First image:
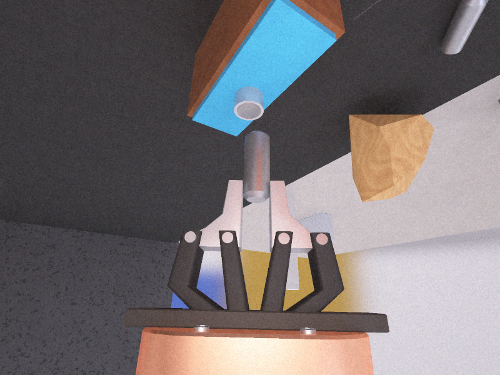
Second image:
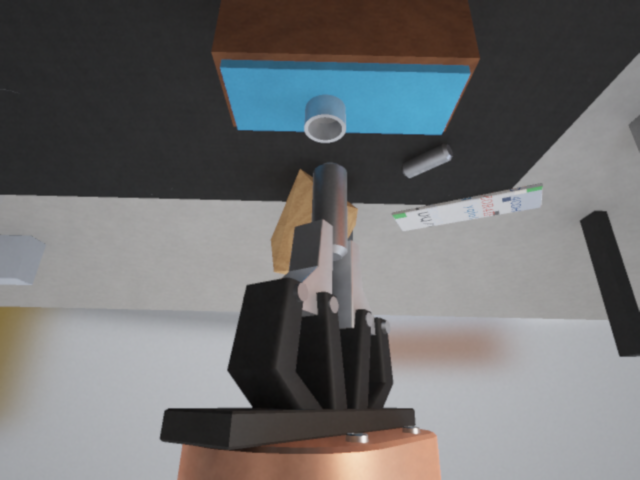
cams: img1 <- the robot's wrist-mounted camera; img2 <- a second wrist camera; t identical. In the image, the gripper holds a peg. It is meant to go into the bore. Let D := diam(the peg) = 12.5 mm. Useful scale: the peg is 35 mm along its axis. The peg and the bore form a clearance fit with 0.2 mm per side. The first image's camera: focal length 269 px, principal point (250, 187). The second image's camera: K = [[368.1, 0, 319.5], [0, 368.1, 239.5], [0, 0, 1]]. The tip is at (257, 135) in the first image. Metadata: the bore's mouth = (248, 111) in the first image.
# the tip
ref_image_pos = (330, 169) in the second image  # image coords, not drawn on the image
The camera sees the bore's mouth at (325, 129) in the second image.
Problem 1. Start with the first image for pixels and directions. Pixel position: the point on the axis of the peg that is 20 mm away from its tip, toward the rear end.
(256, 170)
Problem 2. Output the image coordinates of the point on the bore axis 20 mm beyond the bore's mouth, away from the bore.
(247, 143)
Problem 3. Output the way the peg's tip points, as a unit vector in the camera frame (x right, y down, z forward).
[0.03, -0.92, 0.40]
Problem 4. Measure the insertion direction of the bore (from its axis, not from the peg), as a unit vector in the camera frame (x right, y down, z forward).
[0.02, -0.92, 0.40]
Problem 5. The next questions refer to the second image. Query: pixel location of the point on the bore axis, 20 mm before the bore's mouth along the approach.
(324, 174)
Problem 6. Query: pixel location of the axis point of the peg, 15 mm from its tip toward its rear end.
(329, 204)
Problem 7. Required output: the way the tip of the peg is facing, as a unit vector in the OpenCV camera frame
[0.02, -0.91, 0.40]
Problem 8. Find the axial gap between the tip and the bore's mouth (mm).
15.1 mm
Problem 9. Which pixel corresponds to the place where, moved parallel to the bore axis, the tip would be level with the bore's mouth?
(330, 136)
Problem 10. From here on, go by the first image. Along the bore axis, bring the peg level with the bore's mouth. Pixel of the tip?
(257, 111)
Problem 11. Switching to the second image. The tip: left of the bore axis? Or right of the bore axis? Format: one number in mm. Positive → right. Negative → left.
2.1
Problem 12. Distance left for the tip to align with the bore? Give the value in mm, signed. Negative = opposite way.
2.1
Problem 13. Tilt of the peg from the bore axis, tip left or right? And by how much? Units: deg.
0°
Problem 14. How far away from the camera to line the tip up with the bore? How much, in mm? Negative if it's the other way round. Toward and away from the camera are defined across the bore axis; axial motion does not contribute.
-4.1
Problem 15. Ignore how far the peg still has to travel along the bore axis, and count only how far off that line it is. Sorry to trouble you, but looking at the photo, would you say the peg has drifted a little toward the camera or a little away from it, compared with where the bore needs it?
away
